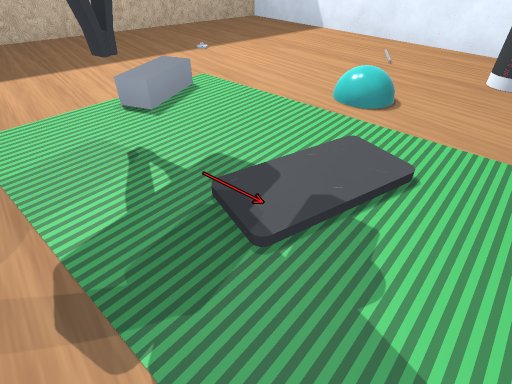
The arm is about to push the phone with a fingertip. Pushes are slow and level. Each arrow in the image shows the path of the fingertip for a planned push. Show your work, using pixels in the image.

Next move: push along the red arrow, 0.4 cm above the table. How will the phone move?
Center of mass: [316, 179]
Path: [203, 173] to [262, 202]
Looking along the push, its line passes 4.5 cm right of the center of mass.
Pushing on the right turns it counterclockwise.
Answer: It slides, and turns counterclockwise by about 25° (seen from above).
